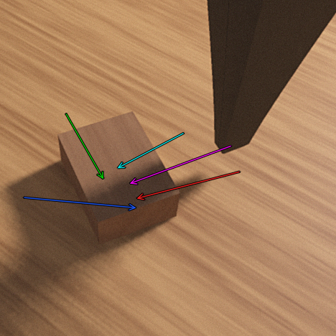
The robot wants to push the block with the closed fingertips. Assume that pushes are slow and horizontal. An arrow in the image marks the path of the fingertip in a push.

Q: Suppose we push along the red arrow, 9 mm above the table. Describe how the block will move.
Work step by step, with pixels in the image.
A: The push goes from [239, 171] to [137, 198].
In the image, it goes mostly left.
The center of mass is at [116, 175].
The push's line passes below the center of mass.
Pushing left, below the center of mass, turns it clockwise.
Answer: It slides, and turns clockwise by about 30° (seen from above).
